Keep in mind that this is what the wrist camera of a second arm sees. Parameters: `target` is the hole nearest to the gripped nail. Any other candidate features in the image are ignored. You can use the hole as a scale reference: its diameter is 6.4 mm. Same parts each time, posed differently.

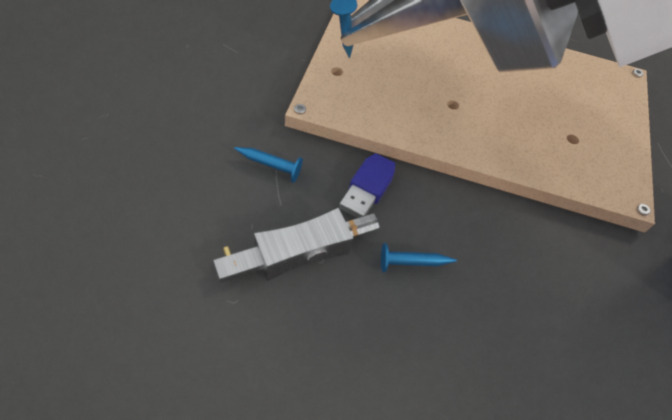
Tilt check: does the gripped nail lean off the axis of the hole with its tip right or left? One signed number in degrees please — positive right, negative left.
12

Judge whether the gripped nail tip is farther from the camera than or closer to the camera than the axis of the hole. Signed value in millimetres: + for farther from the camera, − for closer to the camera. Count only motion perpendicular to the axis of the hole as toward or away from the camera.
-3

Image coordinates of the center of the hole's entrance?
[337, 71]

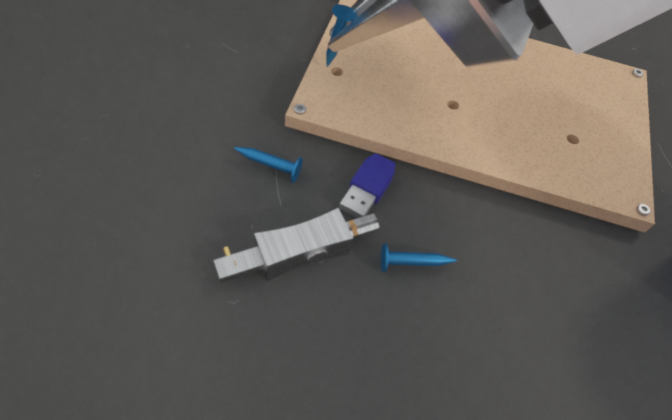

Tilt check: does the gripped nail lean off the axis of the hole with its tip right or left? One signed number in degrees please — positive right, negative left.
-9

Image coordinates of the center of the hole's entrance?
[337, 71]

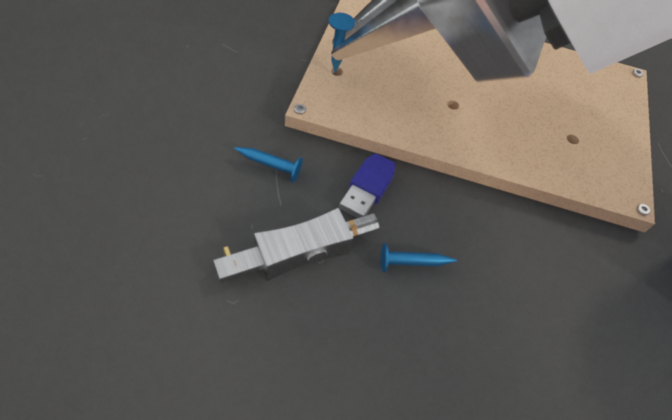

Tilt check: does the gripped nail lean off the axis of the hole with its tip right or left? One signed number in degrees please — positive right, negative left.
0

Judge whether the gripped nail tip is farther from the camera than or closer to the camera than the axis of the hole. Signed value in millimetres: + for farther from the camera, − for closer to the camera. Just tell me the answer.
-3

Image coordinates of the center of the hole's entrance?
[337, 71]

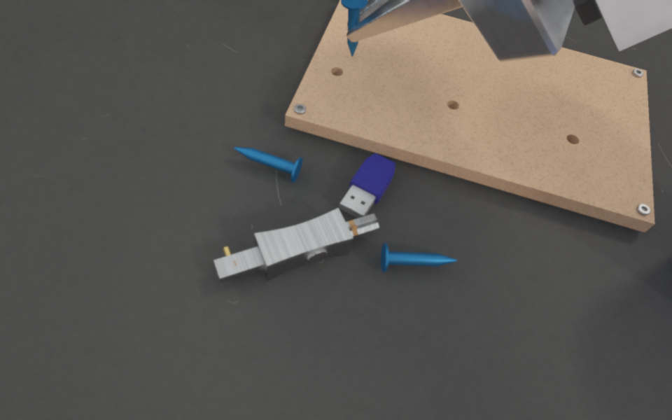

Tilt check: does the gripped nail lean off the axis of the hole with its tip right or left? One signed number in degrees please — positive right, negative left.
6

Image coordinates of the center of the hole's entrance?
[337, 71]

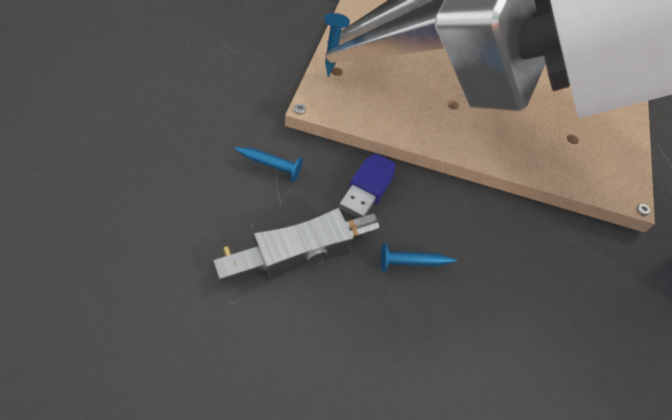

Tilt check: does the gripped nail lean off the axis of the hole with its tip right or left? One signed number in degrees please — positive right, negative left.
-2

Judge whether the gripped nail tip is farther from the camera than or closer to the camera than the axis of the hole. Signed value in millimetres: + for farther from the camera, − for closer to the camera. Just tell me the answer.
-6

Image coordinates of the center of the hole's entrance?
[337, 71]

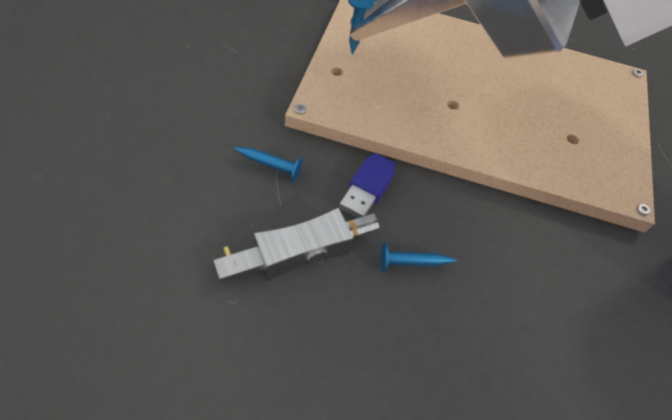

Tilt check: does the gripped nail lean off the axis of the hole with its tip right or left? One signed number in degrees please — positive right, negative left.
0

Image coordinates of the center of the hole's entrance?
[337, 71]

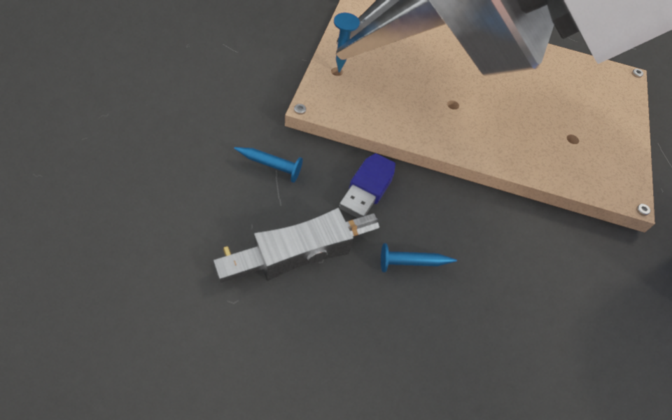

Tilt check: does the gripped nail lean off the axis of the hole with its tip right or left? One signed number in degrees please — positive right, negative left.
0

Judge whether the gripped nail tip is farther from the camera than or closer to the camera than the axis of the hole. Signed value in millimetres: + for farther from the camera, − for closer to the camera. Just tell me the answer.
-2

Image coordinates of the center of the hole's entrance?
[337, 71]

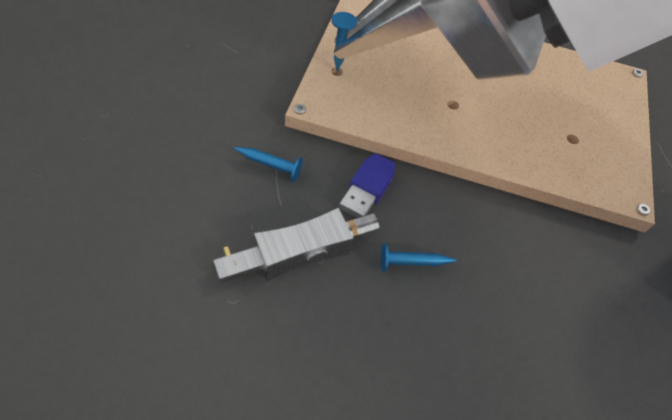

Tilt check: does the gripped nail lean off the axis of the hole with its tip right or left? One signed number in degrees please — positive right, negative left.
0

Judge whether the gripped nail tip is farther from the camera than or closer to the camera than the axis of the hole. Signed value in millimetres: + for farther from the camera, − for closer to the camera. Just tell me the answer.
0

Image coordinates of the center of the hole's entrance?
[337, 71]
